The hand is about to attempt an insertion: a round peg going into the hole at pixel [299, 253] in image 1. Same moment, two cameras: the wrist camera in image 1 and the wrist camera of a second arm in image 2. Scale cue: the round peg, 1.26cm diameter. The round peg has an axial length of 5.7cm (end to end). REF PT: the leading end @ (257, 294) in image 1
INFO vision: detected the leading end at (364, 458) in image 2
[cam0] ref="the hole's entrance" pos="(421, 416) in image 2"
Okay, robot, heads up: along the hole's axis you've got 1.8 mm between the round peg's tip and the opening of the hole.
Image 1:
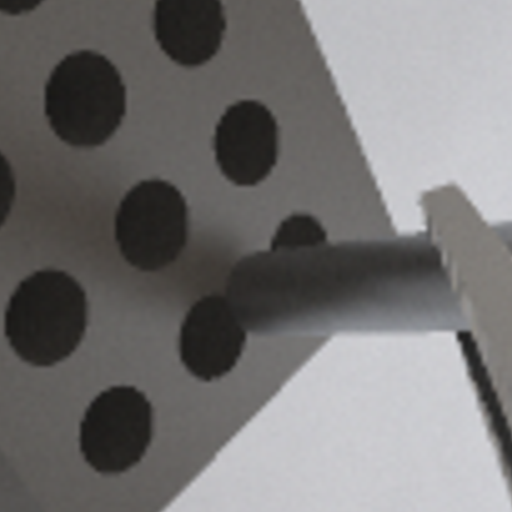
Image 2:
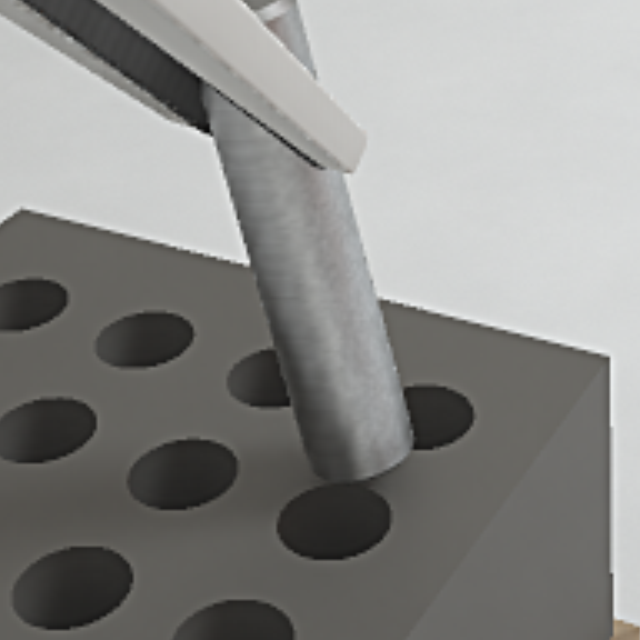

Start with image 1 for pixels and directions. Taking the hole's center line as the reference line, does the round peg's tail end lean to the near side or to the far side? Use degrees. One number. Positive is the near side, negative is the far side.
+8

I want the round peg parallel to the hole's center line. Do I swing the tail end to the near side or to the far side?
Far side

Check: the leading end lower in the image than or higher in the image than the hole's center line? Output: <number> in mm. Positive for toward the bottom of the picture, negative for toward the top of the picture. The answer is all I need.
+7

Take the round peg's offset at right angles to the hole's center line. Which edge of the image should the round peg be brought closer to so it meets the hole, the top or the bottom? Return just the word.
top

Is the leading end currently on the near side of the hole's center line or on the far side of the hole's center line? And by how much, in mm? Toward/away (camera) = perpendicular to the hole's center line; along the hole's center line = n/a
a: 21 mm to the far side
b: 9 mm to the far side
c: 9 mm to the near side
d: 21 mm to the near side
c

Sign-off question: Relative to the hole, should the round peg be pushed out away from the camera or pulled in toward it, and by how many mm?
Out away from the camera, 9 mm
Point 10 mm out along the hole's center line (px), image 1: (345, 261)
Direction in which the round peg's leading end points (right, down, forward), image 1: [-0.55, 0.03, 0.83]
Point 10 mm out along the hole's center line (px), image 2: (416, 349)
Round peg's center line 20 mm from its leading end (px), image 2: (321, 307)
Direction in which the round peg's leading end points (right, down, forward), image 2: [0.22, 0.92, 0.32]
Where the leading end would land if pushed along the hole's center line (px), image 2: (365, 470)
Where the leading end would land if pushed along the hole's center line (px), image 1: (249, 293)
